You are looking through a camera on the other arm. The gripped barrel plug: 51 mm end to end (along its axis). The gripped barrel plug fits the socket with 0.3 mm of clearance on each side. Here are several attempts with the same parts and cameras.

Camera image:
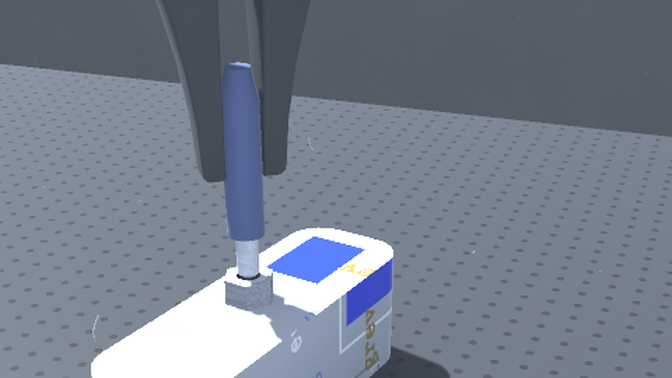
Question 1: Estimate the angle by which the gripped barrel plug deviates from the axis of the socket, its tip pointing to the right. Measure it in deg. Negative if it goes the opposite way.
0
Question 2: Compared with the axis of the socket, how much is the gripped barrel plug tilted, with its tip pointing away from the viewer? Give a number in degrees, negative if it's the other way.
0
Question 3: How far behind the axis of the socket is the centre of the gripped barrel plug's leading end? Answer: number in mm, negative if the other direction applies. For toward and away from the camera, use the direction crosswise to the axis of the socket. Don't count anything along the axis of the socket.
0
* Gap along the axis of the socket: 0 mm

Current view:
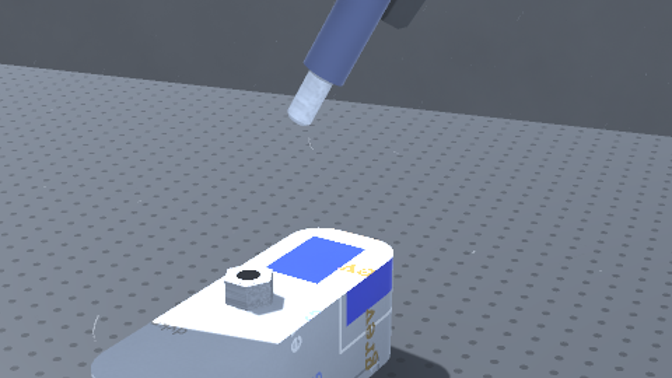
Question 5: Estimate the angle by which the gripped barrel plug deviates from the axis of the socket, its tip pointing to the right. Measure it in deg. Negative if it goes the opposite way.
-30
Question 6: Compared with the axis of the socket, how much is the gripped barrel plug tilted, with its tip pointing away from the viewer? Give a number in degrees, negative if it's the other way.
0
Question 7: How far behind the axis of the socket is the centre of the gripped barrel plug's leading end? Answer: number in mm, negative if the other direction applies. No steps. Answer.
-20
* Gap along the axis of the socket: 45 mm

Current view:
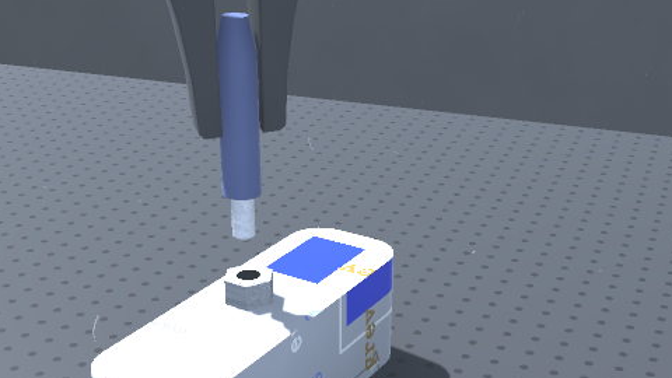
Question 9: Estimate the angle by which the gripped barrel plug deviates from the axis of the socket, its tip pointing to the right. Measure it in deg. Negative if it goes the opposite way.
-1
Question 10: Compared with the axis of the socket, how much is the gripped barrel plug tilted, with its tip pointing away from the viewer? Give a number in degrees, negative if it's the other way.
-2
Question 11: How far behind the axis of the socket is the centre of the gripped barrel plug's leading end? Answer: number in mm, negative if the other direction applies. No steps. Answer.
-2
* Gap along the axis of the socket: 11 mm

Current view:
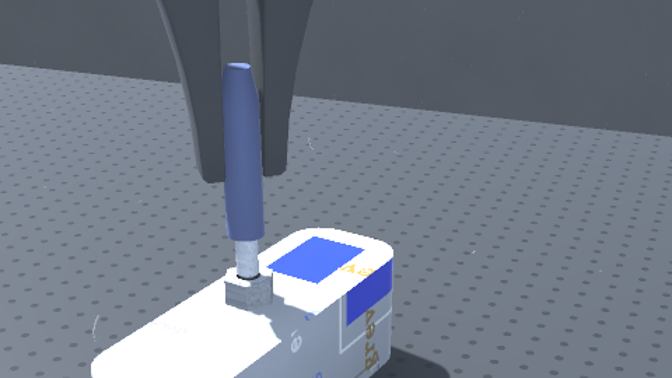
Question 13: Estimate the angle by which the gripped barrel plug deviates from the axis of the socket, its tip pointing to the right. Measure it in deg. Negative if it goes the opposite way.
0
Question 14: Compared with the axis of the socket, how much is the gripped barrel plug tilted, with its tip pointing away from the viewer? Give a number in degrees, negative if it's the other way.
0
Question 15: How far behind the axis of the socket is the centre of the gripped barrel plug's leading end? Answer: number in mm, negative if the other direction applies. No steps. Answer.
0
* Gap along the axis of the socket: 0 mm

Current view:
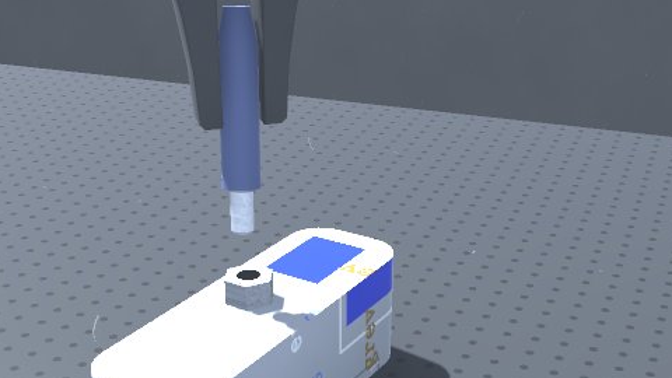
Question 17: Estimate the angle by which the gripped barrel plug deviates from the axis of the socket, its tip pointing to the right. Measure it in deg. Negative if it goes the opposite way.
-2
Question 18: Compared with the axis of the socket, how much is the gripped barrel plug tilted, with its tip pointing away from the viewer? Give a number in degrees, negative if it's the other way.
-9
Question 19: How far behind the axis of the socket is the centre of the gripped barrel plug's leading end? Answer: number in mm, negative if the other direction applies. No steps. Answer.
-2
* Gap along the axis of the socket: 12 mm

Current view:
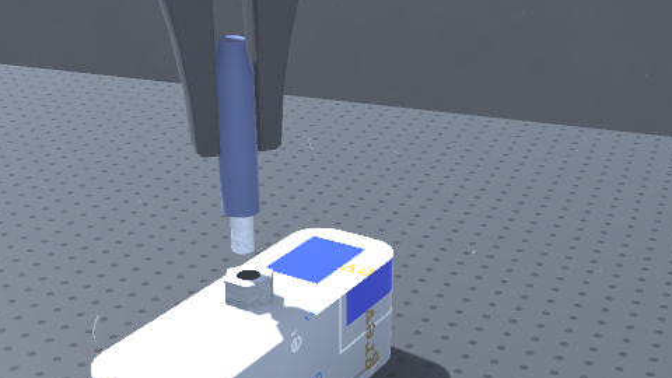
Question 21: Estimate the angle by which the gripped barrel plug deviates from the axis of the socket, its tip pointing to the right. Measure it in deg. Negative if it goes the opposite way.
0
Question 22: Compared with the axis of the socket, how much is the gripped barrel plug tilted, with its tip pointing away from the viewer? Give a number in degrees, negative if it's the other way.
0
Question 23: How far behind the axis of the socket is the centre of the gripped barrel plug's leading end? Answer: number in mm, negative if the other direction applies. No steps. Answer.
1
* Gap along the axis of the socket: 6 mm

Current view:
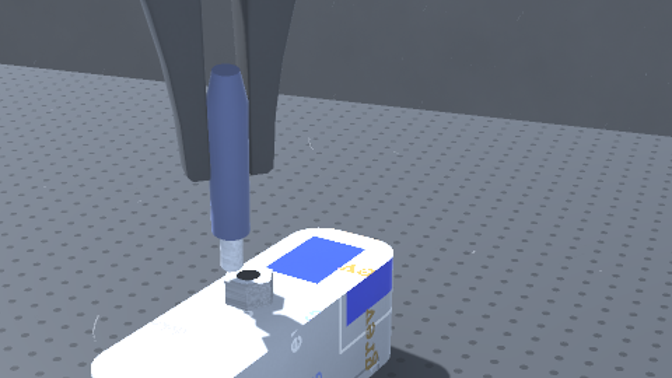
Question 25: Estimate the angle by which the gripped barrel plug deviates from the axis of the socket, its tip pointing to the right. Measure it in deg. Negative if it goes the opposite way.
-2
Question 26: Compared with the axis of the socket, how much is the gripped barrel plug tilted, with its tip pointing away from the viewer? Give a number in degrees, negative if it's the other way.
10
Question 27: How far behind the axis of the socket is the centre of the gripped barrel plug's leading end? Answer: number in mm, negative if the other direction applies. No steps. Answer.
-1
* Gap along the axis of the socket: 3 mm
